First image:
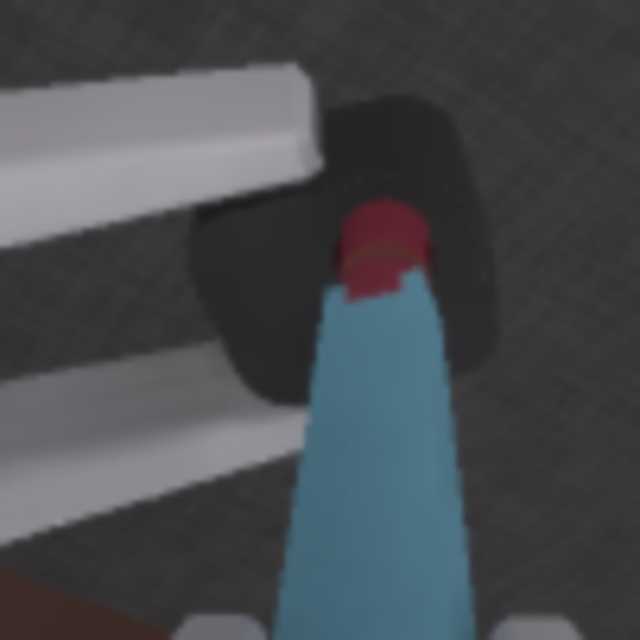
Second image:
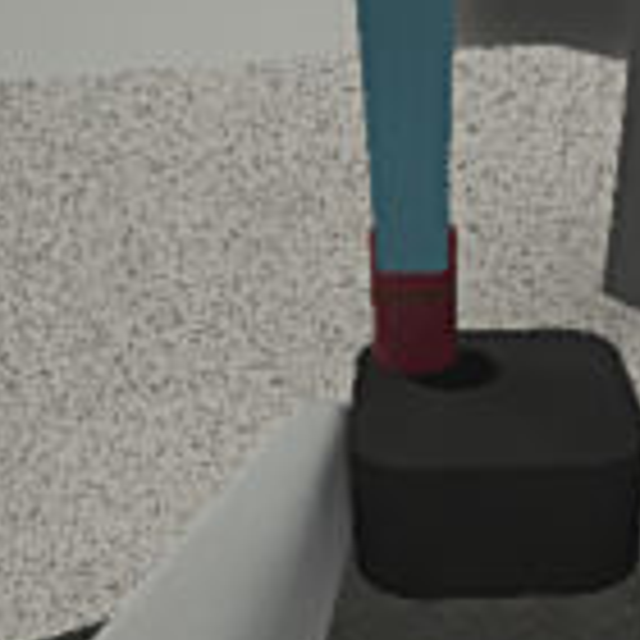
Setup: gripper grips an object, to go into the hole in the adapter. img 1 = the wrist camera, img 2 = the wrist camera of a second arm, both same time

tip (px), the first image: x=384, y=233
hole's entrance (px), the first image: x=383, y=261
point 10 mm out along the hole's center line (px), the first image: x=382, y=320
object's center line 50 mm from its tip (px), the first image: x=380, y=597
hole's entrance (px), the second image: x=453, y=366
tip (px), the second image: x=415, y=356
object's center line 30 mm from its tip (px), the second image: x=408, y=94
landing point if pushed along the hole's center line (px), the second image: x=416, y=362
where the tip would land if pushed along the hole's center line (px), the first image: x=384, y=229
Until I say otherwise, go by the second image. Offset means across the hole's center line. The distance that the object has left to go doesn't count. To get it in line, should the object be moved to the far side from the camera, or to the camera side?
To the camera side, 1.4 mm.
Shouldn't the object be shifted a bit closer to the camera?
Yes
